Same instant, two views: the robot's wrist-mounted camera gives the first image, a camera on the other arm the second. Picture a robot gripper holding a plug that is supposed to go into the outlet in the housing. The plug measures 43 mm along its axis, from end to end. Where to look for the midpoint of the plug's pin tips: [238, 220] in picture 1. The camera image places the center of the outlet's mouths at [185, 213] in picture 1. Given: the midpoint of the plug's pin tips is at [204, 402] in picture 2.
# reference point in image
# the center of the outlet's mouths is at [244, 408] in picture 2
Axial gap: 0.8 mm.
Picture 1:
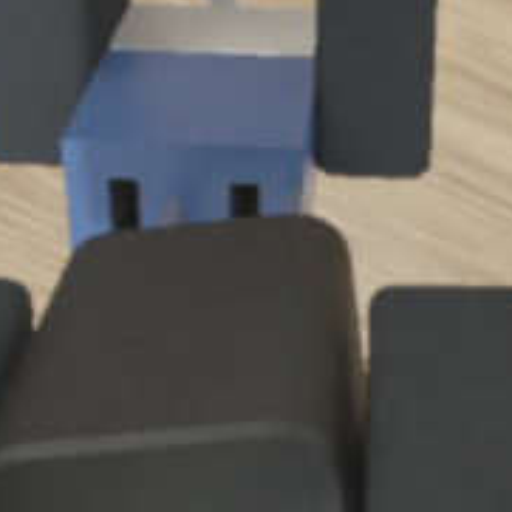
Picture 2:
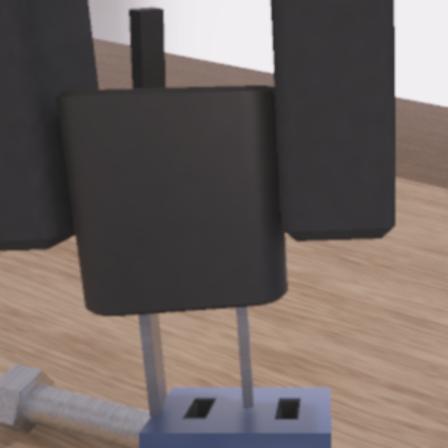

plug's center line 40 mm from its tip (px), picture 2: [178, 118]
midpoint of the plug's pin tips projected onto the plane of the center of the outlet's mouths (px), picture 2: [204, 408]
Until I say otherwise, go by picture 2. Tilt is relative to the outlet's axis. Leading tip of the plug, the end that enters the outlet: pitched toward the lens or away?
Away
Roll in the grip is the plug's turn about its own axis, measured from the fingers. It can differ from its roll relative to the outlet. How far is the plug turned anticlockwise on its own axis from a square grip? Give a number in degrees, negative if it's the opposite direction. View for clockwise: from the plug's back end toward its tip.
+7
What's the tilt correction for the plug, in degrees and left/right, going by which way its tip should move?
3° left
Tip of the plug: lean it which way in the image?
Left
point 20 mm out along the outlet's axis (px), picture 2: [243, 270]
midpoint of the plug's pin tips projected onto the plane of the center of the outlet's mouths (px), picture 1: [239, 215]
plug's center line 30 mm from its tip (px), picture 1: [196, 429]
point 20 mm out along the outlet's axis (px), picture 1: [141, 361]
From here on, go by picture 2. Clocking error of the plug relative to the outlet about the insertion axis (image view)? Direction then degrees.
CCW 7 deg
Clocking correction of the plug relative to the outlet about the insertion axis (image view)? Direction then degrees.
CW 7 deg
